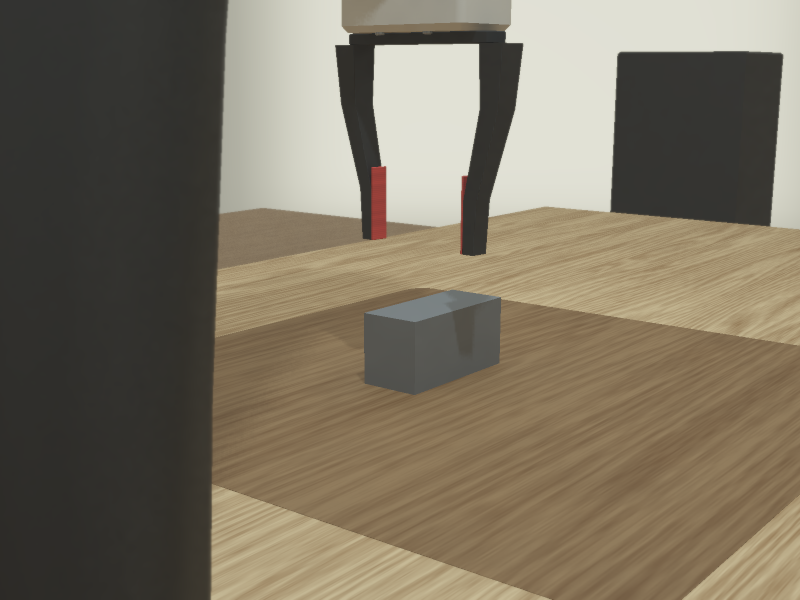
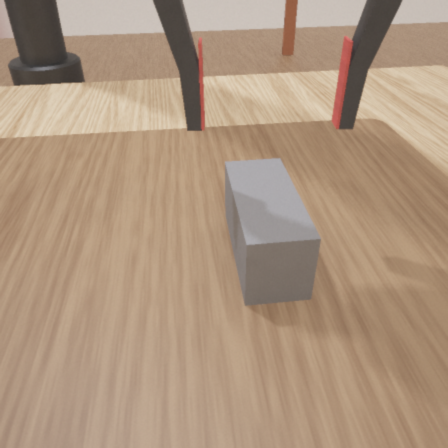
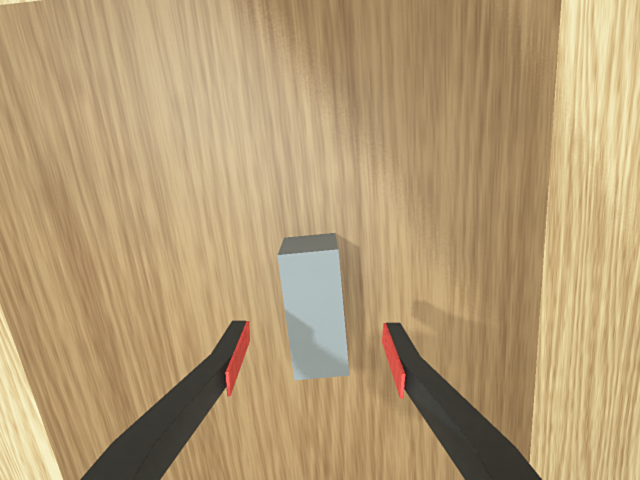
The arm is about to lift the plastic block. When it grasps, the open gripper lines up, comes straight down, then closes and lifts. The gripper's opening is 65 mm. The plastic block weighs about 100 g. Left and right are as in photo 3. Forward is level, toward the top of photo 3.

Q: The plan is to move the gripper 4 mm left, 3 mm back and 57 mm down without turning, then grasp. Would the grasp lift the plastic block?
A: Yes
